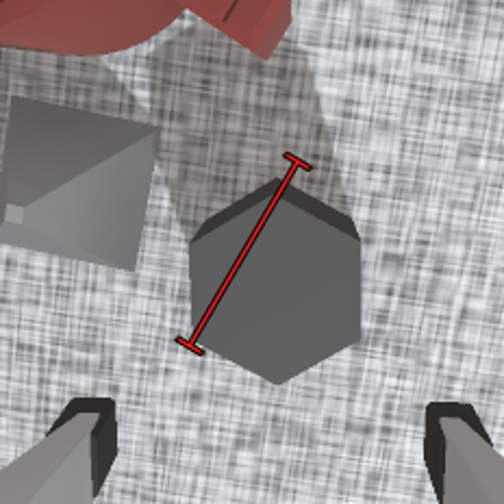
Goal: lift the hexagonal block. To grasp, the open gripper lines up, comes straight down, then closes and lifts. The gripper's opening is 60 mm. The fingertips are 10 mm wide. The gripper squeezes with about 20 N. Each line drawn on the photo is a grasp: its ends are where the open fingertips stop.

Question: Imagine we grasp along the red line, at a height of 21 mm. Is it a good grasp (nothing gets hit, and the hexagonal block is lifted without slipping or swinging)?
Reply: Yes
